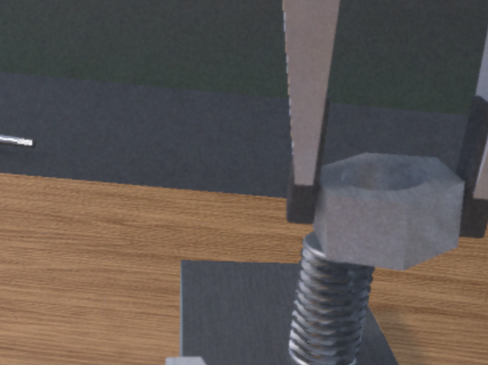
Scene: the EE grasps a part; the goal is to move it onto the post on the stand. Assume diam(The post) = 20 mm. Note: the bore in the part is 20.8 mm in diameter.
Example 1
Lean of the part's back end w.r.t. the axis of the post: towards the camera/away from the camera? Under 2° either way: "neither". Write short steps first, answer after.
Lower end at (381, 238)
10 mm back along its center line: (383, 202)
If it were straight, that would be at (388, 201)
The difference has a component of 0.7 px towards the camera
At about 1.34 px/mm, that's 0.7 / 1.34 = 0.5 mm
Its back end leans asin(0.5 / 10) = 3° that way, so its lower end points away from the camera
=> towards
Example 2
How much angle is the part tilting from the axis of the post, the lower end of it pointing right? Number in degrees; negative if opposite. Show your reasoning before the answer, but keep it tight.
Lower end at (381, 238)
10 mm back along its center line: (383, 202)
If it were straight, that would be at (388, 201)
The difference has a component of 5.3 px left
At about 4.14 px/mm, that's 5.3 / 4.14 = 1.3 mm
Its back end leans asin(1.3 / 10) = 7° that way, so its lower end points right
=> 7
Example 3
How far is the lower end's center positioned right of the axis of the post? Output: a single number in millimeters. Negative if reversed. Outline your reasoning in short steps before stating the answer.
Lower end at (381, 238), post at (340, 242)
Gap along the axis ≈ 2.4 mm
Pushed straight on, it lands at (380, 246)
Its miss has a component of 39.9 px right
Scale that way ≈ 3.96 px/mm
Offset = 39.9 / 3.96 = 10.1 mm
=> 10.1
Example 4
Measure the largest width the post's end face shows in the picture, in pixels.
71 px
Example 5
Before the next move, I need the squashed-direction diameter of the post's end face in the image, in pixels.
27 px
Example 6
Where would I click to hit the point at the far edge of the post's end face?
(343, 229)
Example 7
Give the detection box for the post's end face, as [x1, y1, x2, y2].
[305, 228, 375, 257]
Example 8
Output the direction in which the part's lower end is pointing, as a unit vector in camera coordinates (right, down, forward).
[0.09, 0.88, 0.47]
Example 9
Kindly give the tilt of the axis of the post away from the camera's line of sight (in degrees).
67°
